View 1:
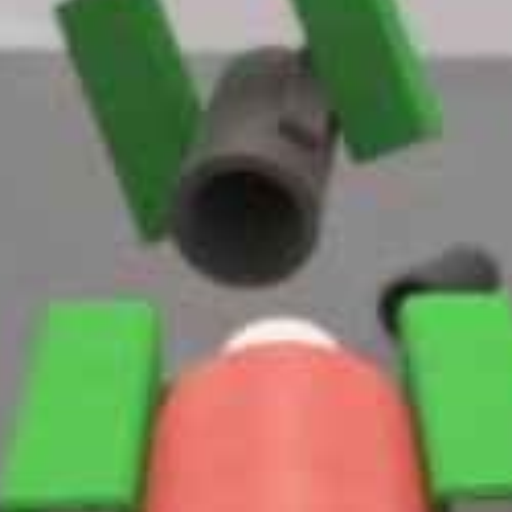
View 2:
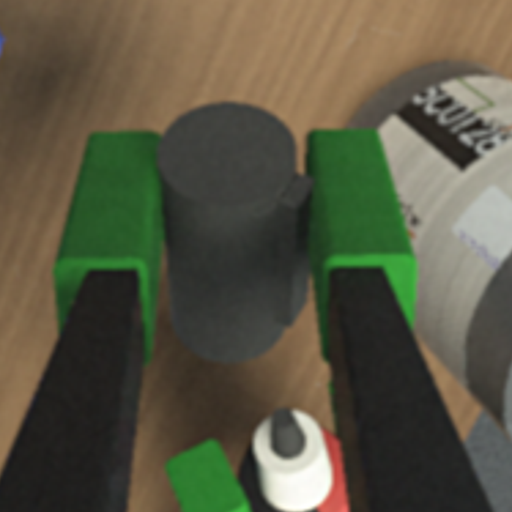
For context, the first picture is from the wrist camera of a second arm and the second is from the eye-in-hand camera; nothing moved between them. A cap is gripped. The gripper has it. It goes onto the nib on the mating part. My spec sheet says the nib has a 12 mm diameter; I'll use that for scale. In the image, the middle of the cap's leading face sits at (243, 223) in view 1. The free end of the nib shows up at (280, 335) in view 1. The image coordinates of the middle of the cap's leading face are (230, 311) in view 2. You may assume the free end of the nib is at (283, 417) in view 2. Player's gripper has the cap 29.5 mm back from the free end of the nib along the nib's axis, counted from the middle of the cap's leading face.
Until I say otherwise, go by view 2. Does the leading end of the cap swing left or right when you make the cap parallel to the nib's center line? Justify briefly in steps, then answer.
Leading end at (230, 311)
30 mm back along its center line: (227, 164)
If it were straight, that would be at (193, 166)
The difference has a component of 33.6 px right
At about 8.69 px/mm, that's 33.6 / 8.69 = 3.9 mm
Its tail end leans asin(3.9 / 30) = 7° that way, so its leading end points left
Answer: Right

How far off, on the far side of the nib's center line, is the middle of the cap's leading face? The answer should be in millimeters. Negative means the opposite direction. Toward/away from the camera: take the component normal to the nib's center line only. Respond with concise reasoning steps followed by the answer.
View 2: leading end at (230, 311), nib at (283, 417)
View 1: leading end at (243, 223), nib at (280, 335)
Let g be the gap along the axis, d the offset away from view 2's camera, and s the offset to the right in view 2
s ≈ -3.9 mm
In view 2 it looks 14.9 mm out along the axis: 0.48 g + 0.88 d + 0.02 s = 14.9
In view 1 it looks 11.8 mm out along the axis: 0.45 g - 0.87 d + 0.21 s = 11.8
Solving: g = 29.7 mm, d = 0.8 mm
Answer: 0.8

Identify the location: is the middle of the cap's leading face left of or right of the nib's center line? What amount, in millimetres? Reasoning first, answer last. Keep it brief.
Leading end at (230, 311), nib at (283, 417)
Gap along the axis ≈ 29.5 mm
Pushed straight on, it lands at (257, 419)
Its miss has a component of 25.4 px left
Scale that way ≈ 6.52 px/mm
Offset = 25.4 / 6.52 = 3.9 mm
Answer: Left, 3.9 mm
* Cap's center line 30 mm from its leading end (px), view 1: (275, 114)
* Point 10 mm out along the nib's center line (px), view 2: (275, 384)
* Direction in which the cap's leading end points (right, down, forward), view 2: [0.00, 0.70, 0.71]
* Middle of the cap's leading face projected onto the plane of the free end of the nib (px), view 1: (240, 355)

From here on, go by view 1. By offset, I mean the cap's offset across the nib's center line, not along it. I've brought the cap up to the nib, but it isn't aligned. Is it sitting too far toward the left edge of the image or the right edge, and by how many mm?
The left edge, 3.5 mm

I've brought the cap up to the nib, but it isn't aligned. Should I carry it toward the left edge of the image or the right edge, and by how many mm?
The right edge, 3.5 mm
